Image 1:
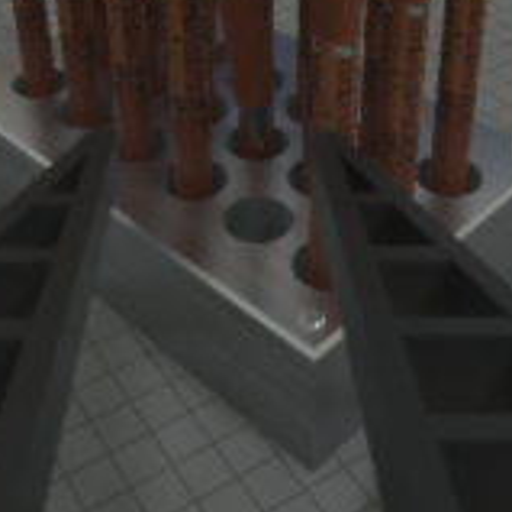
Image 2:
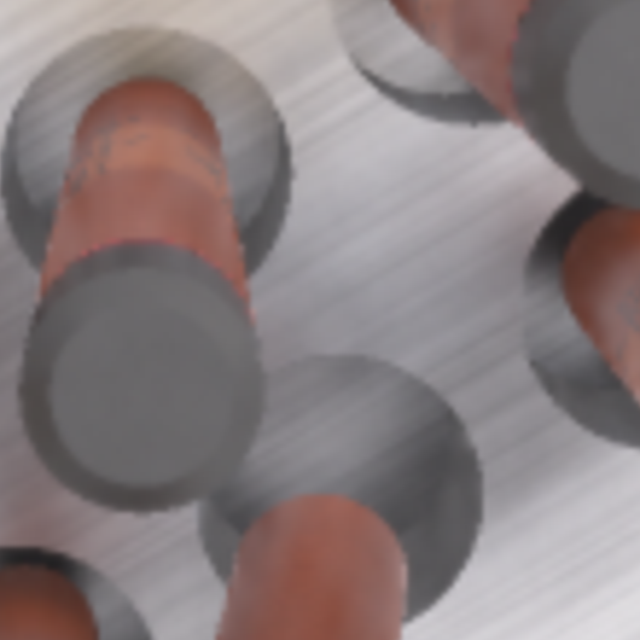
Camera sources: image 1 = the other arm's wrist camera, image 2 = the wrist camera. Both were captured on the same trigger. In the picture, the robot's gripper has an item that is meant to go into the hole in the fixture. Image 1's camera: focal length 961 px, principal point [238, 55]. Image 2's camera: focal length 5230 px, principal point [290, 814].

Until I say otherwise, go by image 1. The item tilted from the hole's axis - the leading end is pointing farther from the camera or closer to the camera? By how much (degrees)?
3 degrees closer

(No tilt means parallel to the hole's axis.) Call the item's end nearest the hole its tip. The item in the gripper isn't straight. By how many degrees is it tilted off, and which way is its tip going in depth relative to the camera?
3°, tip toward the camera

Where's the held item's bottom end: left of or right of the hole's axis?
right

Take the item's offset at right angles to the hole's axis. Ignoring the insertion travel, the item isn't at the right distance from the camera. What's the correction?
Bring it closer to the camera.

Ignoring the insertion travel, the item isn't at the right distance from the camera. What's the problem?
It's too far from the camera.

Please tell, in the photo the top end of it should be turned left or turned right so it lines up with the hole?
right
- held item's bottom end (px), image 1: [261, 150]
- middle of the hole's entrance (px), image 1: [258, 219]
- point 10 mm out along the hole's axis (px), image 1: [257, 177]
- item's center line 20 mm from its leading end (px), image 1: [247, 55]
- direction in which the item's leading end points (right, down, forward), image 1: [0.13, 0.88, 0.45]
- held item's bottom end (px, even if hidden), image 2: [330, 518]
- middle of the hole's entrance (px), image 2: [339, 498]
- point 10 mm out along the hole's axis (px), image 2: [346, 526]
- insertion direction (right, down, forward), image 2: [-0.03, -0.19, 0.98]
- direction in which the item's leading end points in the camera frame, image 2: [0.05, -0.29, 0.96]
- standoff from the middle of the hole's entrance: 0.0154 m
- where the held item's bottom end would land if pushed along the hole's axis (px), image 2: [320, 475]
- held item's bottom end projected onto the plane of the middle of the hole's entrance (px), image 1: [262, 215]

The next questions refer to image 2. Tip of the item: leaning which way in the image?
Right

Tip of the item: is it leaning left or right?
Right.
